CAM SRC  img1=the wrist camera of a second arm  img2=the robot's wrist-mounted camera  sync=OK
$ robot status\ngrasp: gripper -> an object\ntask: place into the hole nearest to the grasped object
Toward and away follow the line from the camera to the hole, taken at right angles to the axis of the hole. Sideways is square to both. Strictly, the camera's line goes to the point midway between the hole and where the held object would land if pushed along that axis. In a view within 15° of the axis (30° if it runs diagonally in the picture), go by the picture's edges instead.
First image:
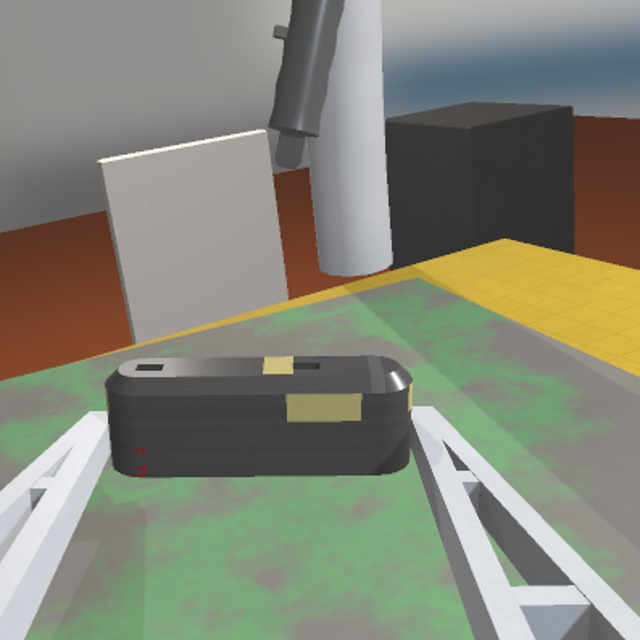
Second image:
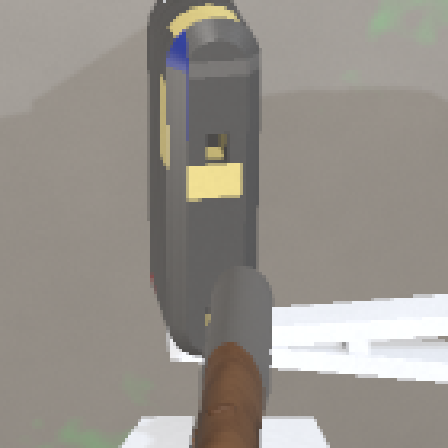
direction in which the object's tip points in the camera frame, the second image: [0.02, -0.26, 0.97]
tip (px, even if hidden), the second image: (243, 285)
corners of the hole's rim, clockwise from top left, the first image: (292, 362), (319, 362), (320, 369), (292, 369)
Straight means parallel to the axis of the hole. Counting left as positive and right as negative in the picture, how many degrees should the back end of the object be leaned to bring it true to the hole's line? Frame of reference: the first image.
12°
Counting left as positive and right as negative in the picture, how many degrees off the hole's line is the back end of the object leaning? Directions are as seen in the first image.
-12°
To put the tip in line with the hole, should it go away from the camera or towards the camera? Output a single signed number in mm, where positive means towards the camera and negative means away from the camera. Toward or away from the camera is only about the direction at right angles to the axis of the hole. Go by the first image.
3
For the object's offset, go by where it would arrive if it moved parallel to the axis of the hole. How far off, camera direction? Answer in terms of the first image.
3 mm too far from the camera.
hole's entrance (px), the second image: (217, 149)
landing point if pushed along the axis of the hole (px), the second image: (192, 170)
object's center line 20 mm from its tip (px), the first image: (312, 31)
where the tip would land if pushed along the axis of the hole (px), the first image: (289, 358)
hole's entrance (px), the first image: (306, 365)
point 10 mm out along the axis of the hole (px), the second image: (234, 183)
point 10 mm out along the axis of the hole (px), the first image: (305, 304)
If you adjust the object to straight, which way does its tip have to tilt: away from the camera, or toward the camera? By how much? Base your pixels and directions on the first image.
Away from the camera, 14 degrees
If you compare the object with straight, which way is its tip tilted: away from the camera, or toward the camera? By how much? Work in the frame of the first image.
Toward the camera, 14 degrees
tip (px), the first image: (286, 167)
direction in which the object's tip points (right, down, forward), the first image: [-0.19, 0.98, 0.08]
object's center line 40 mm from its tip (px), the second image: (231, 422)
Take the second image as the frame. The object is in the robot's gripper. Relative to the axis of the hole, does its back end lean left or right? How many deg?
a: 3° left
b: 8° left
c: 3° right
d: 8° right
b
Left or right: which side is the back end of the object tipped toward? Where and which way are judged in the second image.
Left
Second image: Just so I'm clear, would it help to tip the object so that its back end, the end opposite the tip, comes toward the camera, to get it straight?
No
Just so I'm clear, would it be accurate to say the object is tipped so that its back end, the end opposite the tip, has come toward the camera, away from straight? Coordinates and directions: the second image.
Yes
